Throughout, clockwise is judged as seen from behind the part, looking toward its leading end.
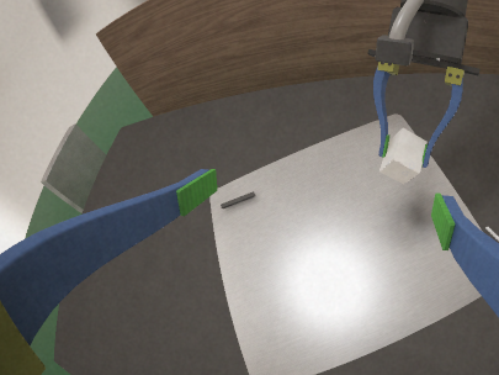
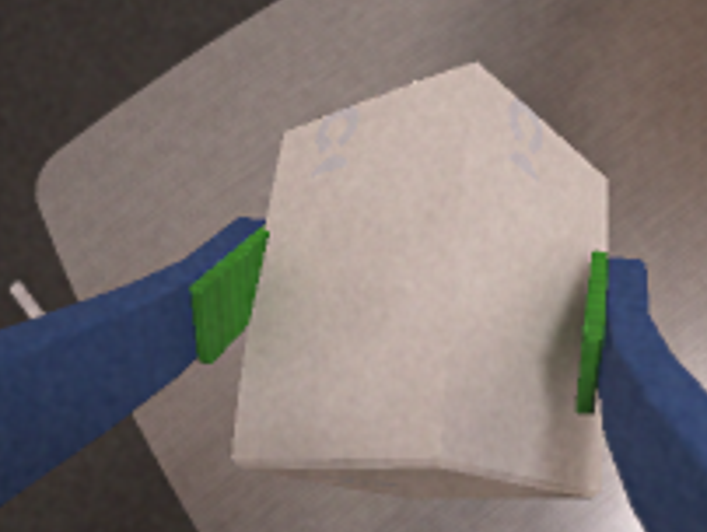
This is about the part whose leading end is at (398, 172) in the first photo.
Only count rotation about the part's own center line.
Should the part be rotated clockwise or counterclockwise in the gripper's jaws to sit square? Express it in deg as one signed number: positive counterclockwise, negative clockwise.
-31
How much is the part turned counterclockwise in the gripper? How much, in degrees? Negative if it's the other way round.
31
